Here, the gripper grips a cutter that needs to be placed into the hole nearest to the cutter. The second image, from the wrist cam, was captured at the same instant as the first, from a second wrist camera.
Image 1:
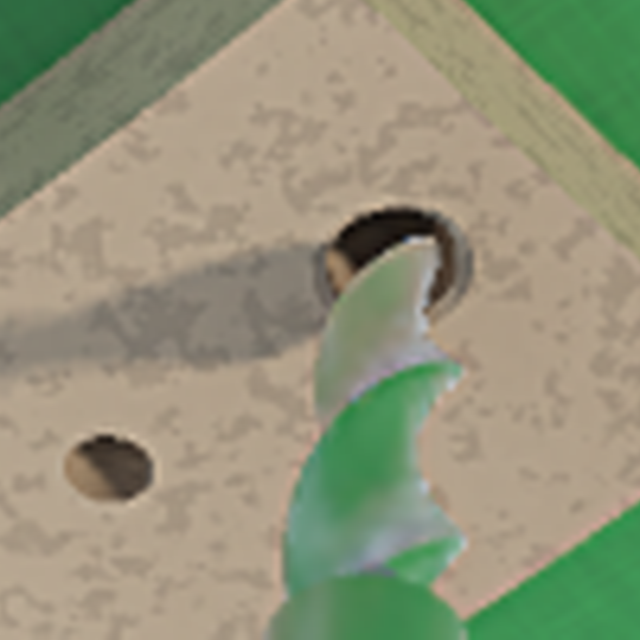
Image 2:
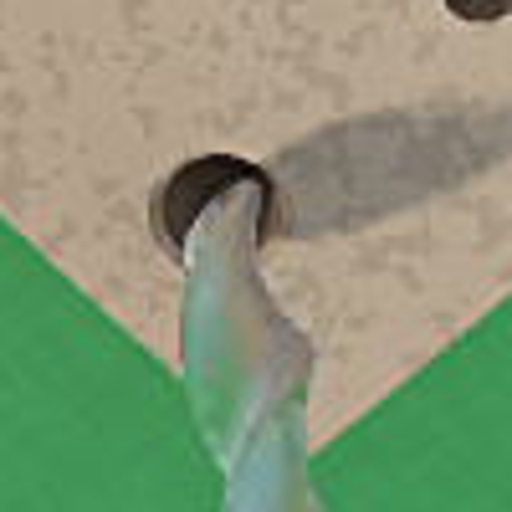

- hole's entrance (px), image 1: (393, 270)
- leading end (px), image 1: (394, 286)
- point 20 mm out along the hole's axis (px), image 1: (413, 411)
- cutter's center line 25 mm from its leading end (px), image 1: (384, 421)
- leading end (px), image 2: (222, 225)
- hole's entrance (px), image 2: (220, 214)
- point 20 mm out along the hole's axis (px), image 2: (222, 326)
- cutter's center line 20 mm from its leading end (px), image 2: (253, 379)
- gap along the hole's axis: 2.5 mm
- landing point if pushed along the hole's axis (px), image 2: (221, 213)
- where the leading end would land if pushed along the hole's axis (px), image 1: (392, 270)
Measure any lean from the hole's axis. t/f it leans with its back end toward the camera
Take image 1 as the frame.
true
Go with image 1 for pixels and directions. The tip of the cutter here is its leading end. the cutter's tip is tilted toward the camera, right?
no
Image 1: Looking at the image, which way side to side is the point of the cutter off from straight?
Right
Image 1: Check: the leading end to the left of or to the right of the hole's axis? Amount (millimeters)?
0.1 mm left
